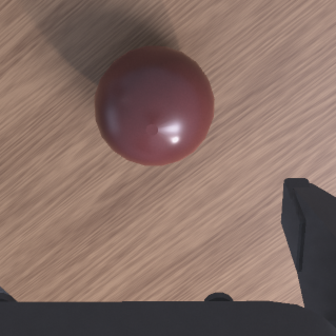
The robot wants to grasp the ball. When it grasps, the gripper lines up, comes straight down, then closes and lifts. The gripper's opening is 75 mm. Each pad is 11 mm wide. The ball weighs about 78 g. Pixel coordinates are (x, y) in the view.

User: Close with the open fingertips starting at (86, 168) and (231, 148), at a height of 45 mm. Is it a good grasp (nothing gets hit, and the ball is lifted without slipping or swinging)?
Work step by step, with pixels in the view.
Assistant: Way in: clear.
The fingers overlap it by 11 mm from their tips.
They meet a corner or a slope.
That's too steep for friction to hold.
Answer: No
